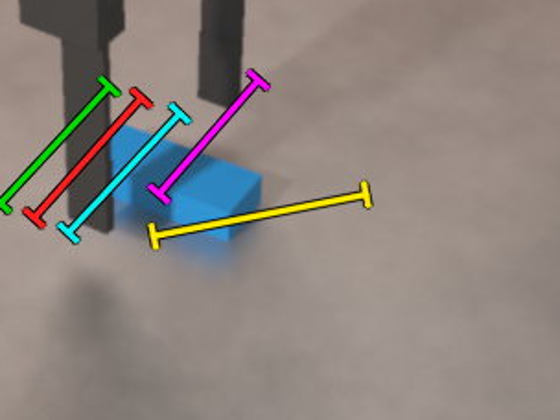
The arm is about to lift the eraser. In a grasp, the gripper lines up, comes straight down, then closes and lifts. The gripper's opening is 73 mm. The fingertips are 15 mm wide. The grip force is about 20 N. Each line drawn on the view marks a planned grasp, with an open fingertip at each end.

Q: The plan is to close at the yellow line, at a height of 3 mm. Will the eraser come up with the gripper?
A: No
